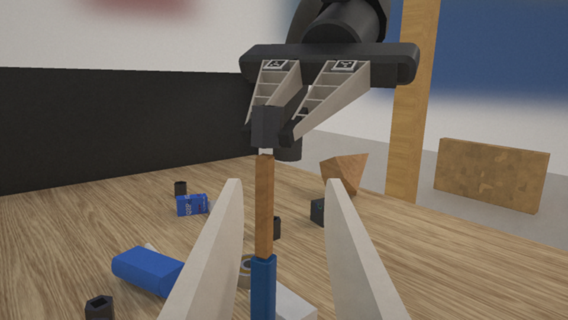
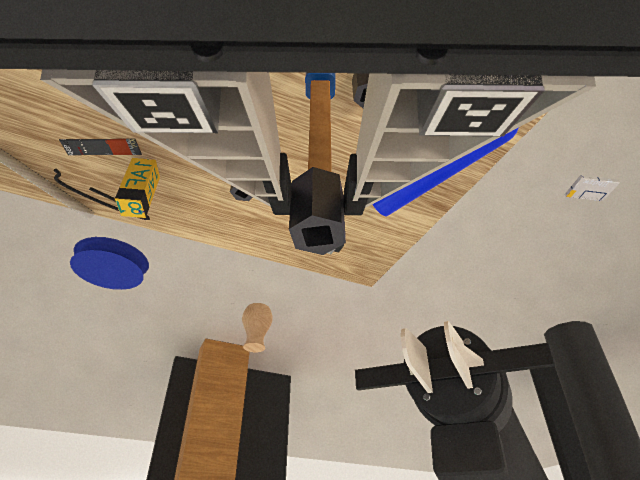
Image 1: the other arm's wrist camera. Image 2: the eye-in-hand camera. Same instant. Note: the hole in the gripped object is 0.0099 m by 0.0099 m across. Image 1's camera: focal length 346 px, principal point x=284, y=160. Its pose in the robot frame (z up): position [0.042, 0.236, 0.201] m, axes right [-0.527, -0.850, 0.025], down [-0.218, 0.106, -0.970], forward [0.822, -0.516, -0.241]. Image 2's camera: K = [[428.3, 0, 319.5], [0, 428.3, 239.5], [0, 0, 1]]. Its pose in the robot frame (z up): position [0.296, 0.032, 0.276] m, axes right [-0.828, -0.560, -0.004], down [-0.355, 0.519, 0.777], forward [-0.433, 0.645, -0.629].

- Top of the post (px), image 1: x=265, y=154
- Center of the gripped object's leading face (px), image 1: x=267, y=146
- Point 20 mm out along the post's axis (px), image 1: x=265, y=123
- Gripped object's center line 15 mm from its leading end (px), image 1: x=267, y=122
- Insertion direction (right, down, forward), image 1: [-0.03, 0.97, 0.24]
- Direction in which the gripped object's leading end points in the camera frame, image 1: [-0.05, 0.98, 0.21]
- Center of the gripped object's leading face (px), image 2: x=318, y=187
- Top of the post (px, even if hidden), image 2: x=319, y=185
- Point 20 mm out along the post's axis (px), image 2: x=319, y=223
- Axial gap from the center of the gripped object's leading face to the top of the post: 4.8 mm
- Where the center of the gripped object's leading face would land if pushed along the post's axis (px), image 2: x=318, y=178
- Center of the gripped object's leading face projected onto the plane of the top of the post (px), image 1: x=266, y=153
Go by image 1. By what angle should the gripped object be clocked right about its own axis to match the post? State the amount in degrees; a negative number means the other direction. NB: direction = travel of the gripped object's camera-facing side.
-10.8
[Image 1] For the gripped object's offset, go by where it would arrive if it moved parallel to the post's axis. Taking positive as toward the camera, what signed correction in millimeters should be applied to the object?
+3.7 mm
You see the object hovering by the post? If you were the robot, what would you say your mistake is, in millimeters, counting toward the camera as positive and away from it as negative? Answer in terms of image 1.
-3.7 mm
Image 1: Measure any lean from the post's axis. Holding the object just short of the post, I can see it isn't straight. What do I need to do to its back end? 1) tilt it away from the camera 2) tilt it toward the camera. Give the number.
2
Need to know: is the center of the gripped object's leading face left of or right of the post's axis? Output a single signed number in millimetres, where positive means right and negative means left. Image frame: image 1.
1.2
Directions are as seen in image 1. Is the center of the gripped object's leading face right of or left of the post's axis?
Right
